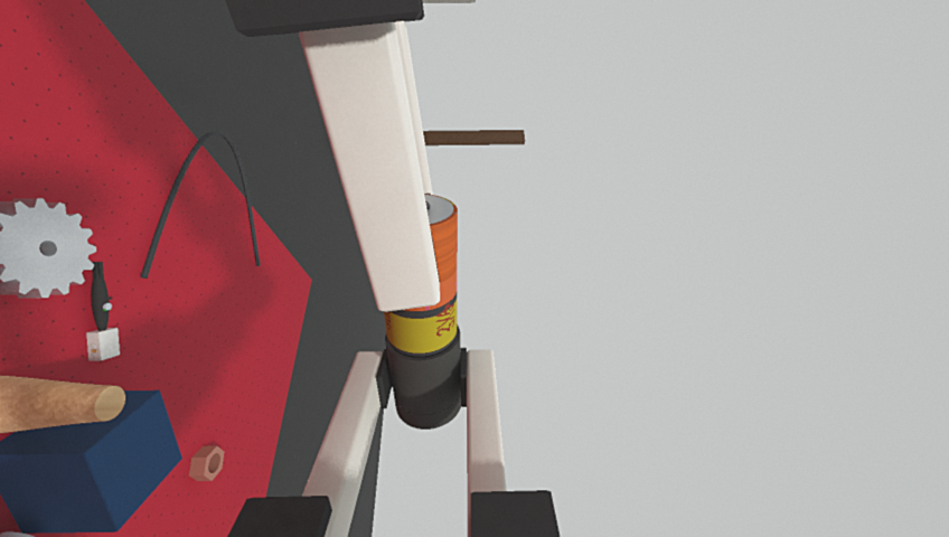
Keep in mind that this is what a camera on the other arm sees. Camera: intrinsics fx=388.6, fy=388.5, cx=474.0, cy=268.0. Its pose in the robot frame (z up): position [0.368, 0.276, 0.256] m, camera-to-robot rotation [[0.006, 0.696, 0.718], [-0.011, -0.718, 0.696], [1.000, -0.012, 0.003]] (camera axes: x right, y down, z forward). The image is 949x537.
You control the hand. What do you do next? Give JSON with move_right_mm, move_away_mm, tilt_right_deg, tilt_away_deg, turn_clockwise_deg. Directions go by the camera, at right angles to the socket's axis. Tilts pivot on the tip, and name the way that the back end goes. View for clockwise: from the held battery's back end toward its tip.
{"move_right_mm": 0.2, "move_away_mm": 8.6, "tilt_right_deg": -2, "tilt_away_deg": 2, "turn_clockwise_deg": 0}

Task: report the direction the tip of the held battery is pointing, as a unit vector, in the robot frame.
[0.97, -0.23, -0.04]
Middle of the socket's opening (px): [423, 334]
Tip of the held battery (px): [422, 332]
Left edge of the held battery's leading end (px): [386, 335]
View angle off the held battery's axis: 48.5°
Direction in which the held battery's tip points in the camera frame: [-0.03, 0.84, 0.53]
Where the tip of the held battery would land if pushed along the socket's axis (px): [423, 348]
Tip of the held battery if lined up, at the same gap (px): [421, 318]
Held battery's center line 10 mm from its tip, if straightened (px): [420, 310]
